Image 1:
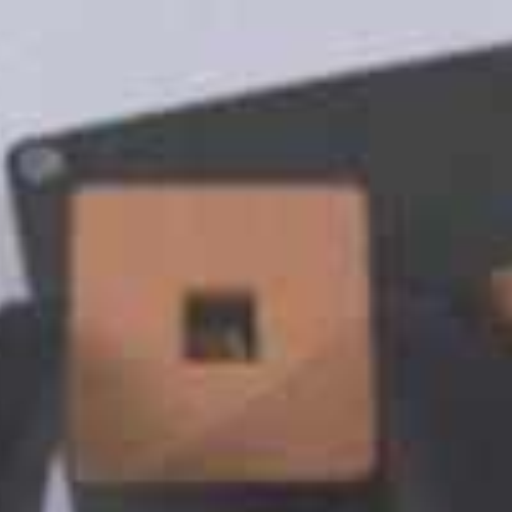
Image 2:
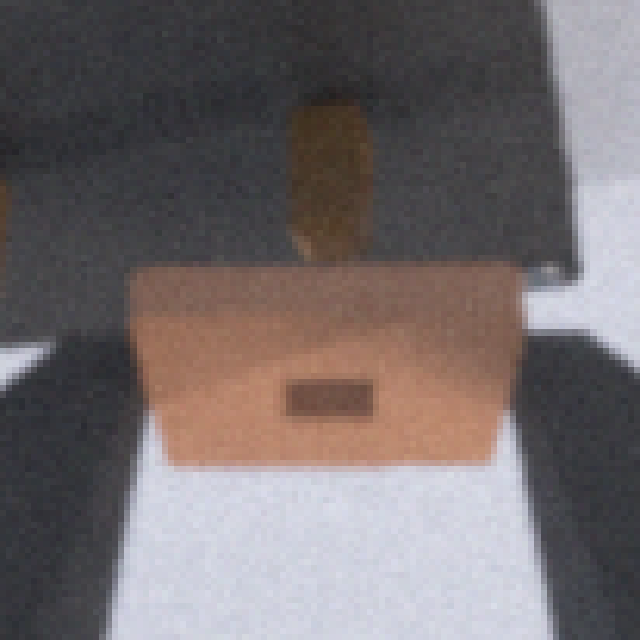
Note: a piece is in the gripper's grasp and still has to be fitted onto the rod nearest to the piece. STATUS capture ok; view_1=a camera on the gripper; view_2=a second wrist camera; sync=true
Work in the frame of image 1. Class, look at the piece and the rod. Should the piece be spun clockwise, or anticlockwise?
anticlockwise
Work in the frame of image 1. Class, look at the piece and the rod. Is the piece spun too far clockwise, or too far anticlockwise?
clockwise
